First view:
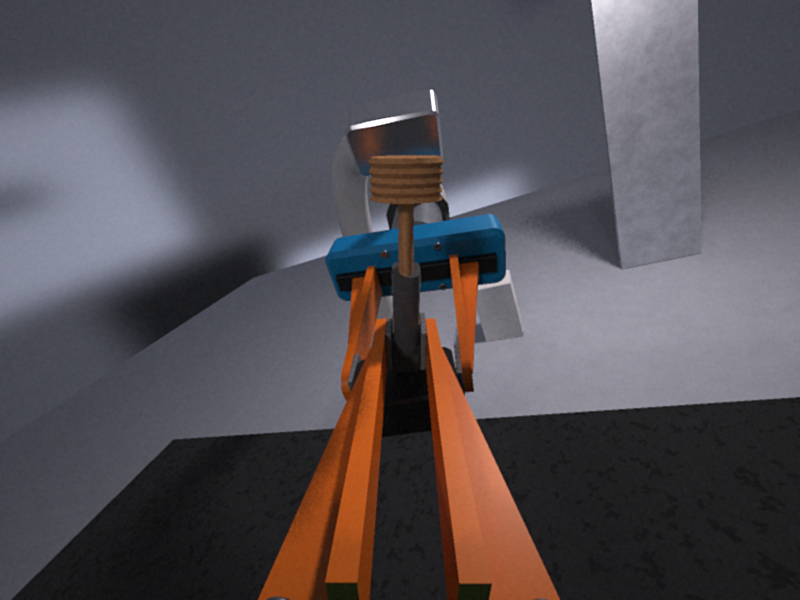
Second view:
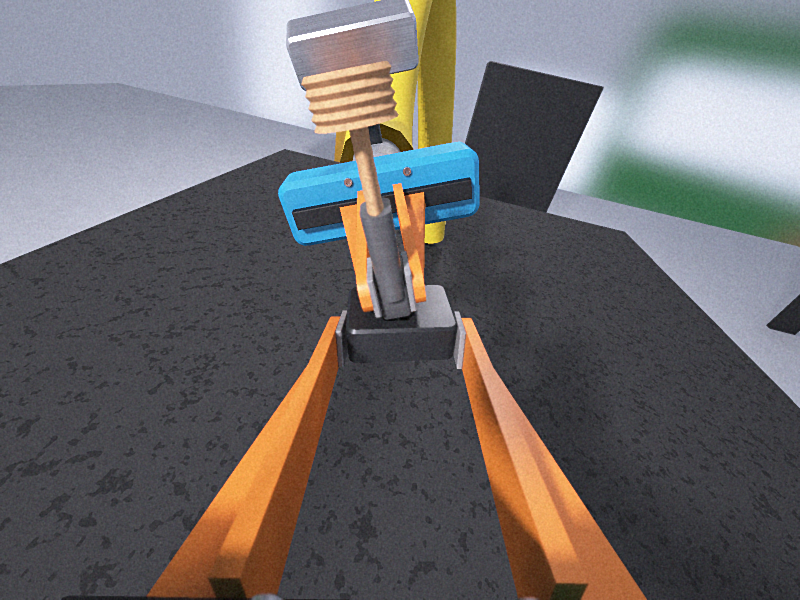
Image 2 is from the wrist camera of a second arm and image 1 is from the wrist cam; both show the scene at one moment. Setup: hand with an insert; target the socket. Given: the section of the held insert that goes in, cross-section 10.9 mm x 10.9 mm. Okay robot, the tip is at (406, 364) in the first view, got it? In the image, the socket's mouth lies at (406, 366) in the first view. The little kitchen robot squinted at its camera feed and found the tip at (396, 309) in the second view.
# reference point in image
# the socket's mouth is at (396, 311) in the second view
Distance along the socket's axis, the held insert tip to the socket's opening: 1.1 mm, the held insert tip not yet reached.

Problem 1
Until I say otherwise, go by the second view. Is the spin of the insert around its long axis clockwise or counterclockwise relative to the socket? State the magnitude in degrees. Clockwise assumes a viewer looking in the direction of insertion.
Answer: 0 degrees
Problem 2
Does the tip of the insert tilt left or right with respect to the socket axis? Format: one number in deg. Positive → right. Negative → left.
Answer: 11
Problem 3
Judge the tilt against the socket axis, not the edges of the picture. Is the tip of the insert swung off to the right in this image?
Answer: Yes.
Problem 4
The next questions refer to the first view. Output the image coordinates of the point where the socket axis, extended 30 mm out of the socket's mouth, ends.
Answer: (391, 302)
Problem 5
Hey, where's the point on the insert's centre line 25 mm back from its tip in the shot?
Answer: (406, 310)
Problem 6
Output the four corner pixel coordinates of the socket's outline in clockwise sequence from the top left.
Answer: (393, 360), (419, 356), (420, 373), (392, 377)
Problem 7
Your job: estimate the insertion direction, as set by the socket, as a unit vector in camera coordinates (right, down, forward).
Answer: [0.19, 0.89, 0.42]
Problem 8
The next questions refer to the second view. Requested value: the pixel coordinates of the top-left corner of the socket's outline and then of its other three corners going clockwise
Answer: (381, 303), (409, 303), (412, 320), (382, 321)
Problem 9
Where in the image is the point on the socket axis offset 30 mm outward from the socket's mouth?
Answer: (398, 241)
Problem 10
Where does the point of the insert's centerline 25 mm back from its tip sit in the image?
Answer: (384, 253)
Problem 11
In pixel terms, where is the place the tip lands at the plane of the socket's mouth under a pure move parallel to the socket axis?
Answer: (396, 311)
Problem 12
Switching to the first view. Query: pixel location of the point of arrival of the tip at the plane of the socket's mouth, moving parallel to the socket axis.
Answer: (406, 366)
